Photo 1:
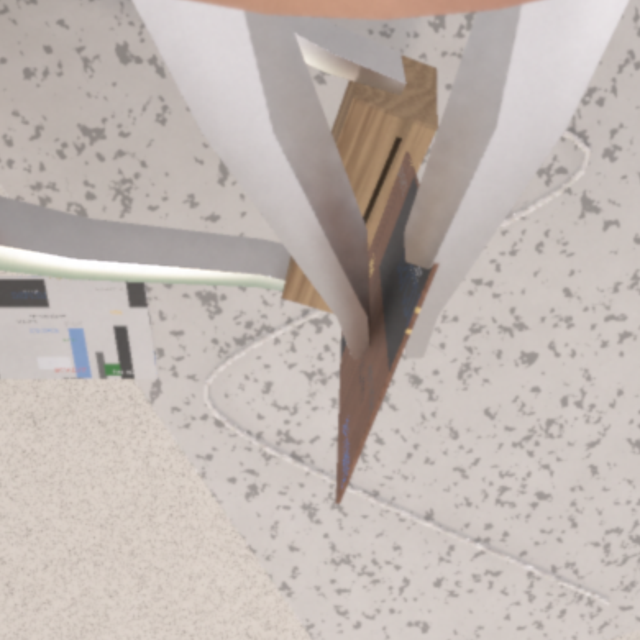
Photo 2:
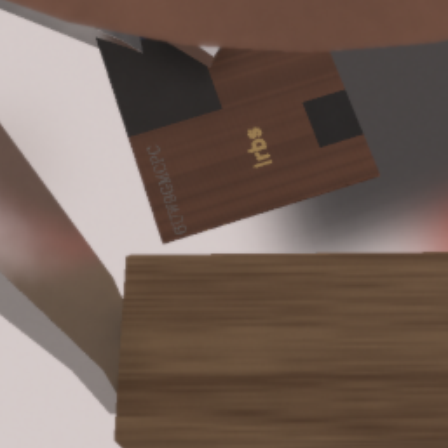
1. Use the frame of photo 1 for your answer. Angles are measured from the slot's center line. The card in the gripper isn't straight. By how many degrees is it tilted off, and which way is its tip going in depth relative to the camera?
19°, tip away from the camera
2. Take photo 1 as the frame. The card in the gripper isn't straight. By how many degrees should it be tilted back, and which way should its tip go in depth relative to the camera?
19°, tip toward the camera
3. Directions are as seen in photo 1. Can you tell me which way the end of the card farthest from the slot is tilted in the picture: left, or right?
Right
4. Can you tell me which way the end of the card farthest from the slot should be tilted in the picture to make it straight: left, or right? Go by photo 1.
Left
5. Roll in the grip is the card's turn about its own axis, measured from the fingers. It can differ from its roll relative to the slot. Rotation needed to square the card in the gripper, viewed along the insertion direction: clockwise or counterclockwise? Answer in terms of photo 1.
Counterclockwise
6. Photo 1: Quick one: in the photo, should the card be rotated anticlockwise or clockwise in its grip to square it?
It should be rotated anticlockwise in its grip.
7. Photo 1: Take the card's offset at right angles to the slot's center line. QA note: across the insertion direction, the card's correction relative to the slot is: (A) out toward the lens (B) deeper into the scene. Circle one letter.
B
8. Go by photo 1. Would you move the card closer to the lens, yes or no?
No
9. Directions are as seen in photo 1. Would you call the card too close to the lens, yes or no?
Yes
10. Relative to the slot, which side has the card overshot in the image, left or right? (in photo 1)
Right
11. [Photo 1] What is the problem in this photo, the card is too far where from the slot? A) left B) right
B
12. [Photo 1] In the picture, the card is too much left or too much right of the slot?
Too much right
